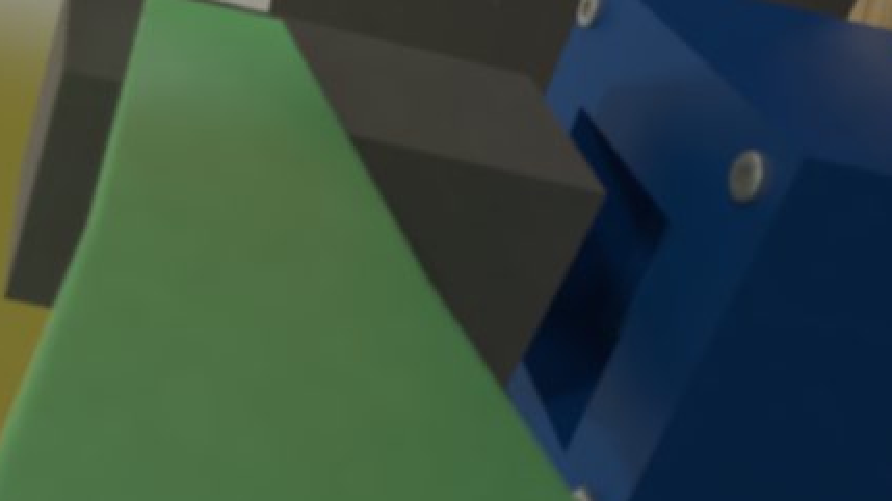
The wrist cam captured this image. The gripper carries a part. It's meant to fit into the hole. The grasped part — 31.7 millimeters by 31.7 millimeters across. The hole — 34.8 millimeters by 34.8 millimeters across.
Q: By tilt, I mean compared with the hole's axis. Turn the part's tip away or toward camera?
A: toward

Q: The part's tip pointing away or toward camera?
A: away

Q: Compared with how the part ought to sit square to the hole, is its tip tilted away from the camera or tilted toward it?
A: Away from the camera

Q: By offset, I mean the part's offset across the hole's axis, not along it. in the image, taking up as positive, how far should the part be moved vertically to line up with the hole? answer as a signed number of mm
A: -4 mm

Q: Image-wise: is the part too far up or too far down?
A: Too far up

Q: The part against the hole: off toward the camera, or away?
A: toward the camera

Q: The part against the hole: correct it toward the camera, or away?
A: away

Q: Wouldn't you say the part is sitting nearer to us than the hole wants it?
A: Yes

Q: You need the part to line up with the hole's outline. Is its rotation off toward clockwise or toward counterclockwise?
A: It's off toward clockwise.

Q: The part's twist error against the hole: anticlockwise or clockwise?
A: The twist error is clockwise.
